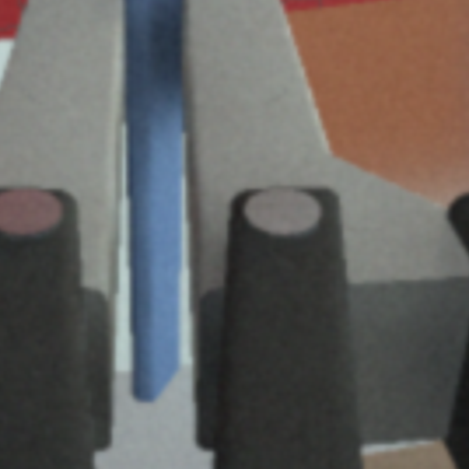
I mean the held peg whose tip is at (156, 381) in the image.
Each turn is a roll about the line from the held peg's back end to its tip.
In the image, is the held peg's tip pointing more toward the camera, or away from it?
Away
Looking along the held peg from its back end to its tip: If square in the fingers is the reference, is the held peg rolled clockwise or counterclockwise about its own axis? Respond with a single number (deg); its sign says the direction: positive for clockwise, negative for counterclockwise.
+28
